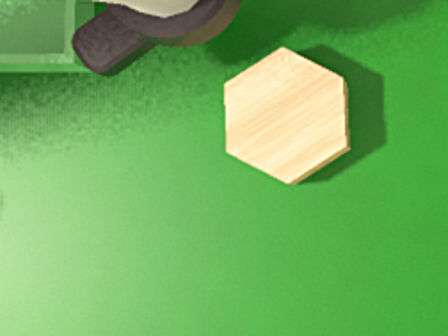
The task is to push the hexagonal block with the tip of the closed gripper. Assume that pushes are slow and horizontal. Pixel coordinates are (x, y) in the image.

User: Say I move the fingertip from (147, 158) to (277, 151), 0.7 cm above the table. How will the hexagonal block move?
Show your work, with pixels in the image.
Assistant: In the image, it goes mostly right.
The center of mass is at (288, 117).
The push's line passes below the center of mass.
Pushing right, below the center of mass, turns it counterclockwise.
Answer: It slides, and turns counterclockwise by about 30° (seen from above).
